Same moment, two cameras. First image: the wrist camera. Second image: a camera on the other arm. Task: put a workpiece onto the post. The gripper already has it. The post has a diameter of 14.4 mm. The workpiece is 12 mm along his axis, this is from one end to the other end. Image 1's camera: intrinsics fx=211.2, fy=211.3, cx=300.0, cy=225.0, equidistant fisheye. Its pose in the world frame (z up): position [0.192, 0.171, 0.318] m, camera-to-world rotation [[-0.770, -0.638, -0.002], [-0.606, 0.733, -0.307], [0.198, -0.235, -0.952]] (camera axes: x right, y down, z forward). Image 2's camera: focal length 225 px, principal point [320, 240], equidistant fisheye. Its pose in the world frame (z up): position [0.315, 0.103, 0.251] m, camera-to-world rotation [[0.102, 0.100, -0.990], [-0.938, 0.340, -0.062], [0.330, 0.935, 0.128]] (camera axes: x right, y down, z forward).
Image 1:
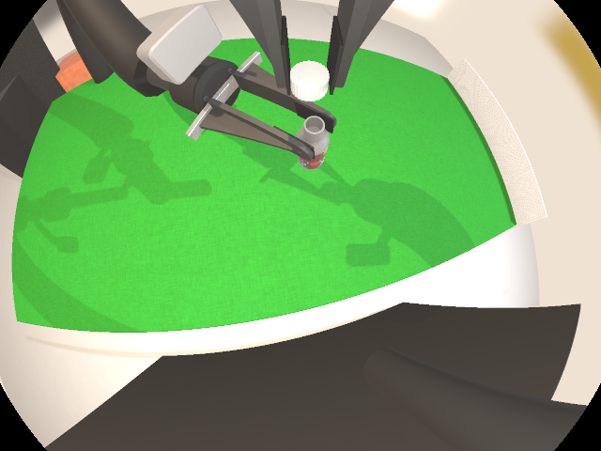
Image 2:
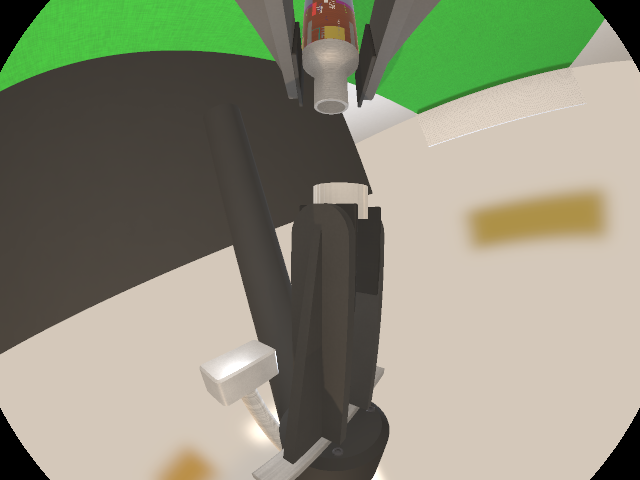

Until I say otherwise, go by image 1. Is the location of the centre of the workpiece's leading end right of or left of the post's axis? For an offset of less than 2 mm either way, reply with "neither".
Left
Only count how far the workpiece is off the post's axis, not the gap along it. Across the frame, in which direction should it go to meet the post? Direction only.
right
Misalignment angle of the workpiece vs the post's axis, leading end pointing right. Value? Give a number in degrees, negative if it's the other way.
0
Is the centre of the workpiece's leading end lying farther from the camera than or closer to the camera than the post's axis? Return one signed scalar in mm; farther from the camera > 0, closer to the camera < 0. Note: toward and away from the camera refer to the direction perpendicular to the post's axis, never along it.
5.9
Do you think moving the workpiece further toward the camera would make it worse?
No
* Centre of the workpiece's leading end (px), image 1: [309, 87]
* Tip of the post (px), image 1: [314, 124]
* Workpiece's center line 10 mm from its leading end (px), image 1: [309, 76]
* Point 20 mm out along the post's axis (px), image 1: [315, 110]
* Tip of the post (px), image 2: [331, 107]
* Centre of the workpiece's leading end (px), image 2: [340, 186]
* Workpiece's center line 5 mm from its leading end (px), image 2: [340, 200]
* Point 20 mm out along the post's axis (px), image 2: [331, 150]
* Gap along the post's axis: 35.6 mm
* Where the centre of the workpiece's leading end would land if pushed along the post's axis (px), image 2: [339, 99]
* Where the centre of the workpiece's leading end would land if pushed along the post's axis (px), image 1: [308, 116]
